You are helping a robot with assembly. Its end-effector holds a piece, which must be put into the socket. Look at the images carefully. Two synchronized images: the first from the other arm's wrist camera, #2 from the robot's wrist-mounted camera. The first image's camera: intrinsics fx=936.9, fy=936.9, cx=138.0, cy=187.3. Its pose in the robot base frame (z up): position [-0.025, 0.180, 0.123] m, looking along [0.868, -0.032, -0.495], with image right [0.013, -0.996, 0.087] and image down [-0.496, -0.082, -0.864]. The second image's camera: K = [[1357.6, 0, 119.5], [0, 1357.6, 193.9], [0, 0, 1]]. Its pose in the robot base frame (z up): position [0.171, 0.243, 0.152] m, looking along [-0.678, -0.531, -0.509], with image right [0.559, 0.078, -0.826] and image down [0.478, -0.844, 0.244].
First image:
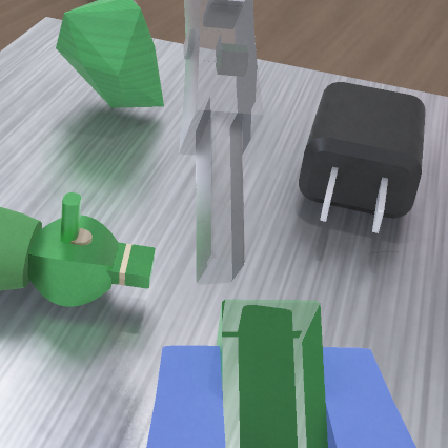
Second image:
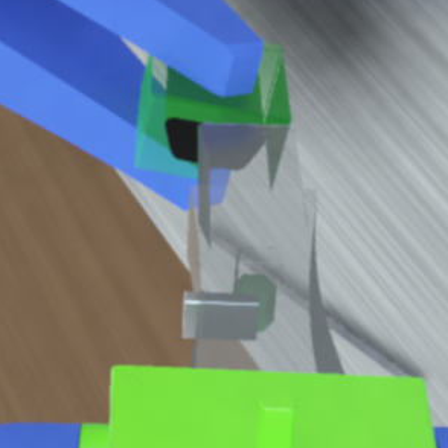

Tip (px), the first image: [221, 272]
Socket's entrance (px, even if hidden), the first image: [264, 319]
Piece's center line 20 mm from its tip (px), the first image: [219, 126]
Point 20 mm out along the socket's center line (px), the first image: [259, 163]
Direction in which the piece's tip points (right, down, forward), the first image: [-0.02, 0.92, -0.39]
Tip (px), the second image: [245, 140]
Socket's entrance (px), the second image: [211, 145]
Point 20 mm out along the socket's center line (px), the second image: [213, 230]
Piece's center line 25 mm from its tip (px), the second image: [253, 255]
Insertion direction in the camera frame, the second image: [0.05, -0.50, 0.87]
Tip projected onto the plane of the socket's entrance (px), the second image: [243, 114]
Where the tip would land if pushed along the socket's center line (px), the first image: [221, 325]
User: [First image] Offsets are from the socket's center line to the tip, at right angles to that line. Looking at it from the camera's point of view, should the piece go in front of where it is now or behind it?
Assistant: front
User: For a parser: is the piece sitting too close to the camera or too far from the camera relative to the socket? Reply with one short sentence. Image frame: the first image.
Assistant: It is too far from the camera.
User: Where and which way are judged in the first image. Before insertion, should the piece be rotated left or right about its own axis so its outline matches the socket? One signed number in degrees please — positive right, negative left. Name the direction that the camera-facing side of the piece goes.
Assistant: -10
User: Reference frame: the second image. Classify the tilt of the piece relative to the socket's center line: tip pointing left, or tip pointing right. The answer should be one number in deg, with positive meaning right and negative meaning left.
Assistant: 0
